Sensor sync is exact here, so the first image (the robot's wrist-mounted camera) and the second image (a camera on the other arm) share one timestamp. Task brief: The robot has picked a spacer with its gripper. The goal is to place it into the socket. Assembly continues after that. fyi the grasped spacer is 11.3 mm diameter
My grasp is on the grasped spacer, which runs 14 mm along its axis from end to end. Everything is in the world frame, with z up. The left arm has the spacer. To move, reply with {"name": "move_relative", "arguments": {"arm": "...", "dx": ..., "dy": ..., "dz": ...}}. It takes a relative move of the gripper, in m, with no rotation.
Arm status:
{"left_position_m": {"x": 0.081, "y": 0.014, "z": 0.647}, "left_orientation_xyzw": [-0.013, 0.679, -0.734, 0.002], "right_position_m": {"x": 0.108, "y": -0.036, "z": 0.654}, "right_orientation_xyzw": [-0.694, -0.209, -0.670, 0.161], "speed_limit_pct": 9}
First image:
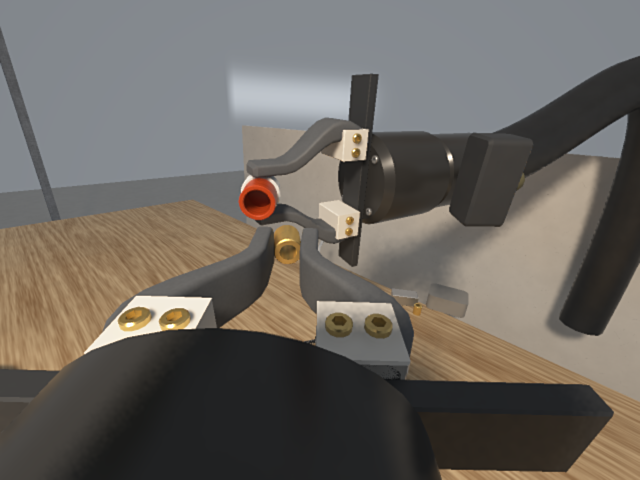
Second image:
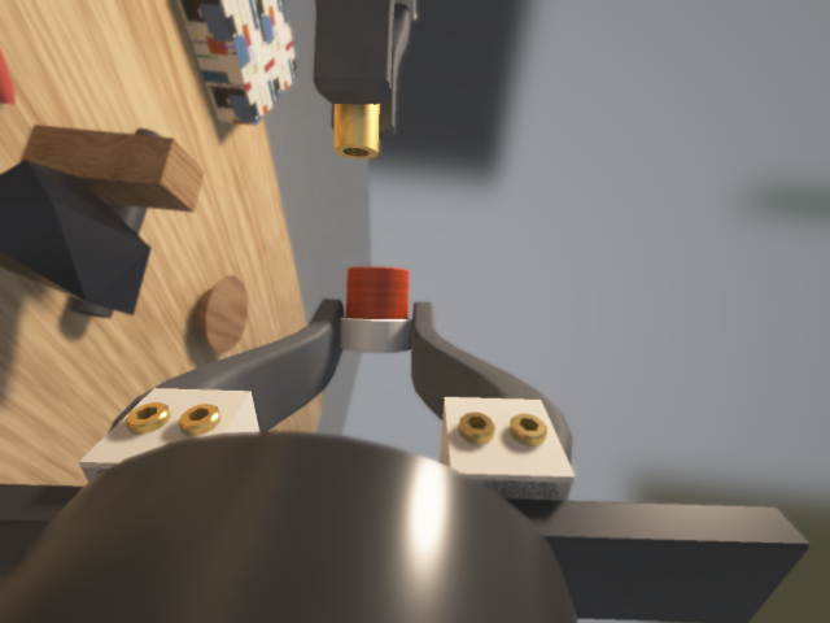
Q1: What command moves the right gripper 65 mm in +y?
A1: {"name": "move_relative", "arguments": {"arm": "right", "dx": 0.000, "dy": 0.065, "dz": 0.000}}
